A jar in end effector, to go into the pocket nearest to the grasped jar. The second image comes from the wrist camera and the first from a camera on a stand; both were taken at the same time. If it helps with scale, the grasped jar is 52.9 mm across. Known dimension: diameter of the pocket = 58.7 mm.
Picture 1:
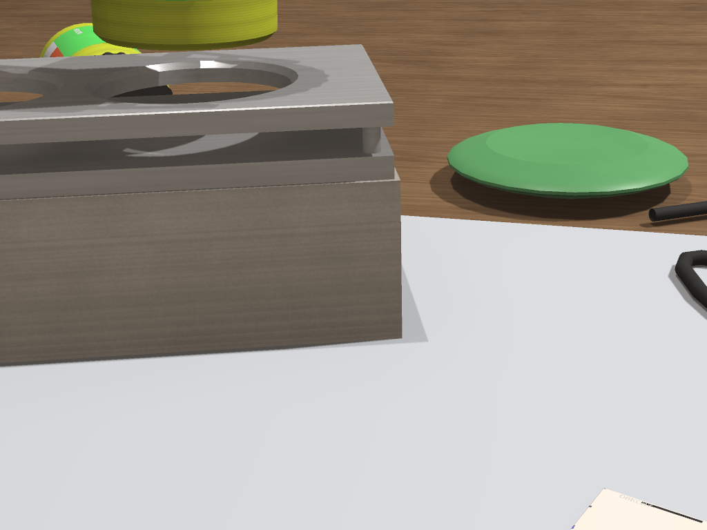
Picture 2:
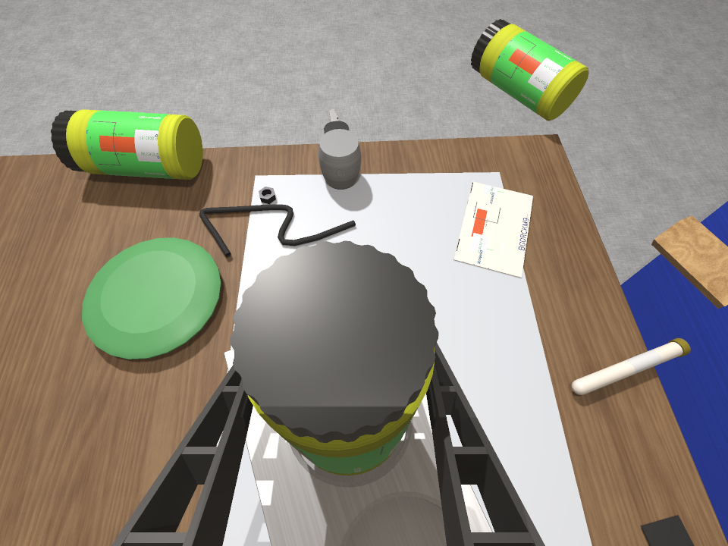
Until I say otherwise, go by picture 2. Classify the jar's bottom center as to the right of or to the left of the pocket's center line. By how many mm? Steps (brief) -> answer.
Bottom at (348, 412), pocket at (349, 415)
Gap along the axis ≈ 13.1 mm
Pushed straight in, it lands at (349, 416)
Its miss has a component of 0.1 px to the left
Scale that way ≈ 2.03 px/mm
Offset = 0.1 / 2.03 = 0.0 mm
So: 0.0 mm
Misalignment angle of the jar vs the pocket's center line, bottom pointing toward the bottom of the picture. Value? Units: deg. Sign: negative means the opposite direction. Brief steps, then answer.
Bottom at (348, 412)
50 mm back along its center line: (344, 382)
If it were straight, that would be at (344, 388)
The difference has a component of 5.3 px toward the top of the picture
At about 2.86 px/mm, that's 5.3 / 2.86 = 1.9 mm
Its top leans asin(1.9 / 50) = 2° that way, so its bottom points toward the bottom of the picture
So: 2
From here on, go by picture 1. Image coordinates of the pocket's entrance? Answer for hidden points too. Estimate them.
(192, 80)
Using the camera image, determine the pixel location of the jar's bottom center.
(186, 35)
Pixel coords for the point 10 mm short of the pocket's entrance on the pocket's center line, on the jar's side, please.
(189, 46)
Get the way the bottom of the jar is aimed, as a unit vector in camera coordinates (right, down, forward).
[-0.01, 0.93, 0.38]
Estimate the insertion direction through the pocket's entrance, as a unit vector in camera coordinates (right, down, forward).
[0.03, 0.93, 0.37]
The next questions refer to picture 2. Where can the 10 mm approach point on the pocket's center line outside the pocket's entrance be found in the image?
(349, 411)
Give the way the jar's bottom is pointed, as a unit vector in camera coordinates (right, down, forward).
[0.00, 0.51, 0.86]
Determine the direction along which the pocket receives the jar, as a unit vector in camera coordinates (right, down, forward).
[-0.01, 0.48, 0.88]
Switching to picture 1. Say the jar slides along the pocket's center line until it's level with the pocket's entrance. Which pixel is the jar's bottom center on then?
(190, 80)
